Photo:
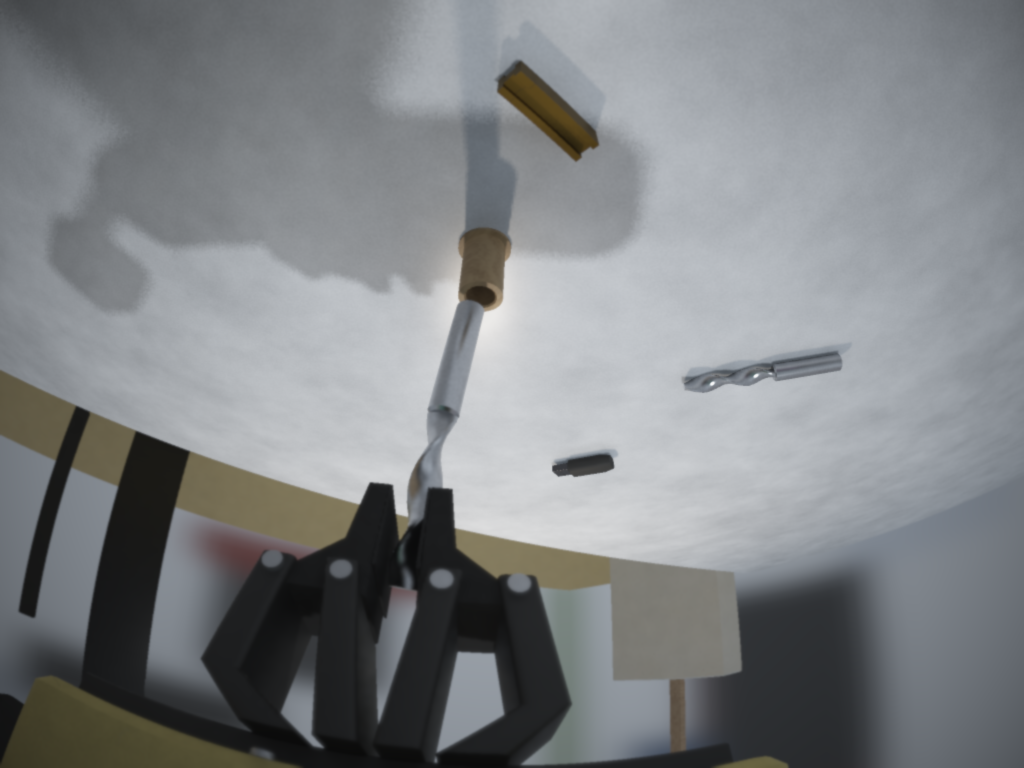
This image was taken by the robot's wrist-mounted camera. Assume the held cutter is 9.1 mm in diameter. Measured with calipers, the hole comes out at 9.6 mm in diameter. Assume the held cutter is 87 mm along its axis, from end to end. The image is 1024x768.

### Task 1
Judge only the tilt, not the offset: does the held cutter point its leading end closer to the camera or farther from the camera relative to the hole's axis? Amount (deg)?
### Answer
Closer, 1°

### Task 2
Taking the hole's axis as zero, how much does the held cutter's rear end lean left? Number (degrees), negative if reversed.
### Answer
8

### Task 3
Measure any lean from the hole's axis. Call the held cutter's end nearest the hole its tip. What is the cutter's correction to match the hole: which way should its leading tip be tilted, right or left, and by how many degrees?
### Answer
Left, 8 degrees

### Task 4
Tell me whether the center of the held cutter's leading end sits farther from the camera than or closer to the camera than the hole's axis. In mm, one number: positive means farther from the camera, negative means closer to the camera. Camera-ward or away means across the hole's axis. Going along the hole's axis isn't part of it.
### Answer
1.0

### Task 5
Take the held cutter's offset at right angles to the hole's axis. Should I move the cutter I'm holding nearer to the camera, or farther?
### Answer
I should move it nearer.

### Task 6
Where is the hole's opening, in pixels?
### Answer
(480, 297)

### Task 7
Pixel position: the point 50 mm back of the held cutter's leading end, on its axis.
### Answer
(433, 451)

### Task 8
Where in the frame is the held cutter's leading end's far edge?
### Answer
(470, 314)

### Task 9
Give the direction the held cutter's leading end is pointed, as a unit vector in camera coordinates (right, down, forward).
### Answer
[0.15, -0.84, 0.52]

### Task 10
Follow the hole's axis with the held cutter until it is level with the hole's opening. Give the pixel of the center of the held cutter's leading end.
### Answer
(471, 298)
